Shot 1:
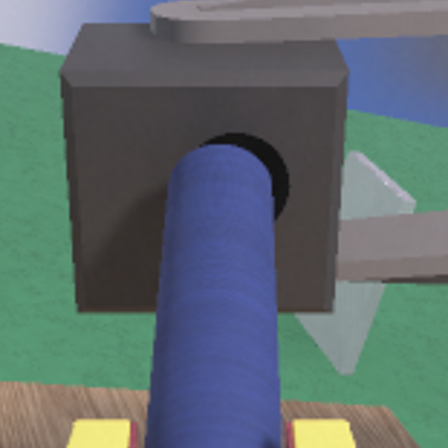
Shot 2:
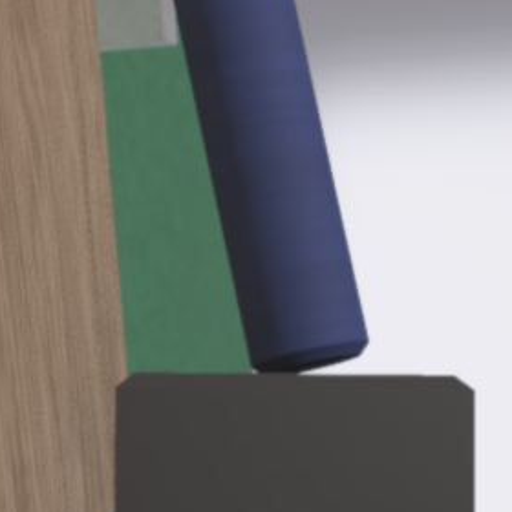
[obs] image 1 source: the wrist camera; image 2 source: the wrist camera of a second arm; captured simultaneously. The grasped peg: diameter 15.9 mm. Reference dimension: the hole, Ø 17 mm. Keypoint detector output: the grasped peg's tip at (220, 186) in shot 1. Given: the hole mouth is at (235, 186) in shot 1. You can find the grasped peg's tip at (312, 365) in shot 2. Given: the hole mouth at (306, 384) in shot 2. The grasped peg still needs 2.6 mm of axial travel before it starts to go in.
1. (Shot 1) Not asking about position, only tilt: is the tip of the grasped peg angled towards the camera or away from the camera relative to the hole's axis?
Towards

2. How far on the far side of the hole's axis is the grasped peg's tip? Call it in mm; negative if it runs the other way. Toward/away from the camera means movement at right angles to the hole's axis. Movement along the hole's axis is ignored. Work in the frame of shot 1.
-1.1

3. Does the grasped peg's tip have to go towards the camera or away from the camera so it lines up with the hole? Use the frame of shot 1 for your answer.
Away

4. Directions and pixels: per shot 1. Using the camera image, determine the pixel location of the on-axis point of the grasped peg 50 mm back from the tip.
(214, 407)

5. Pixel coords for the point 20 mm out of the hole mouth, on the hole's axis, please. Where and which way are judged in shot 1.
(238, 234)

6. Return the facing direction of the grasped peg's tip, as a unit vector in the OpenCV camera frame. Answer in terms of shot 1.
[0.02, -0.68, 0.73]

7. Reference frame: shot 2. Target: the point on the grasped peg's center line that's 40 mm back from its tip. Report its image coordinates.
(249, 74)

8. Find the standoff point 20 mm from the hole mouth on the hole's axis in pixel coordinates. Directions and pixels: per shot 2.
(306, 229)

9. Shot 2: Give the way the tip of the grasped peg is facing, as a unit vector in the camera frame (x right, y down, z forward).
[0.21, 0.98, -0.06]

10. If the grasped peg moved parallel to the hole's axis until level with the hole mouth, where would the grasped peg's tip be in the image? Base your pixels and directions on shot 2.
(312, 385)

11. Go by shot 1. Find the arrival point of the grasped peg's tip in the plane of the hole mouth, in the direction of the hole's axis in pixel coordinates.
(220, 180)

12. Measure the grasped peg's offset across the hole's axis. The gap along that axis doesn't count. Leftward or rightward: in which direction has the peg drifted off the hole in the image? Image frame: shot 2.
Rightward
